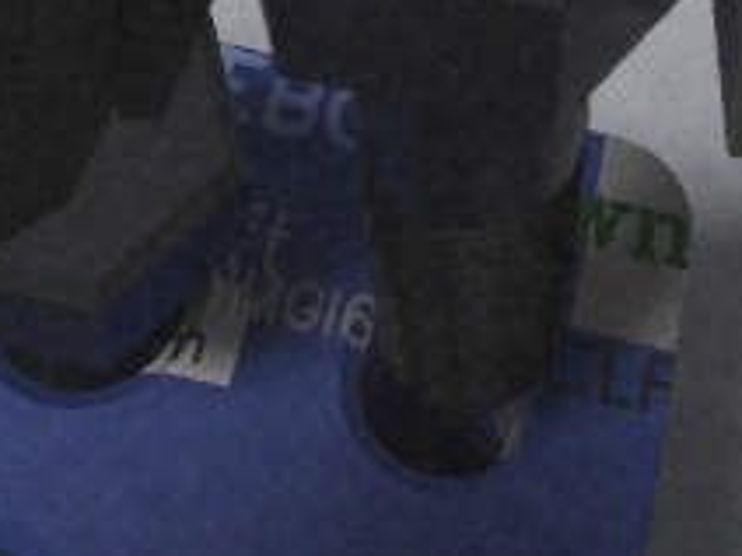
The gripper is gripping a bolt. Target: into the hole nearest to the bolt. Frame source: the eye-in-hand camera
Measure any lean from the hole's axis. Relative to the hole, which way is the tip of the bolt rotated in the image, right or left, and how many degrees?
Right, 6.1 degrees
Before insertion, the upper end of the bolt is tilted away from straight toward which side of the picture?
Left
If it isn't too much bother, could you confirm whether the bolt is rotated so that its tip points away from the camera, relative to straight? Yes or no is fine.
Yes
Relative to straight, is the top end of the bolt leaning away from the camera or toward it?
It leans 2.0 degrees toward the camera.
